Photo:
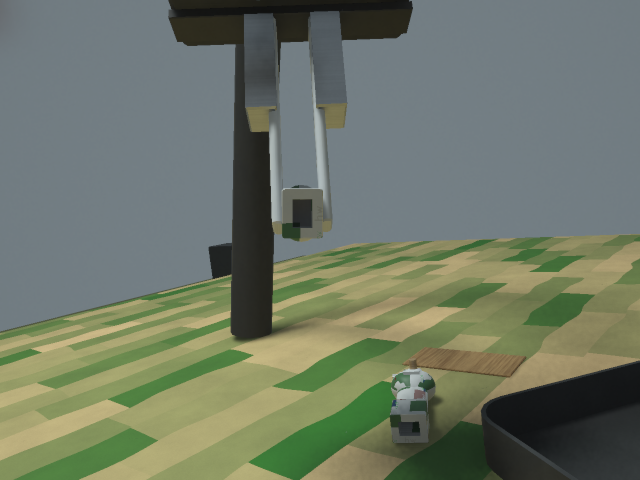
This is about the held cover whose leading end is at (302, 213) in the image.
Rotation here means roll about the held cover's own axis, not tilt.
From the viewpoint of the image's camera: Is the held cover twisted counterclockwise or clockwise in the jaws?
Clockwise
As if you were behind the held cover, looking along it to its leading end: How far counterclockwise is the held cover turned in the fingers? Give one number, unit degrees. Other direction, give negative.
+2.4
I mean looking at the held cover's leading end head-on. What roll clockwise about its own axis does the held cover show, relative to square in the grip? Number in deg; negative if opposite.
+2.4
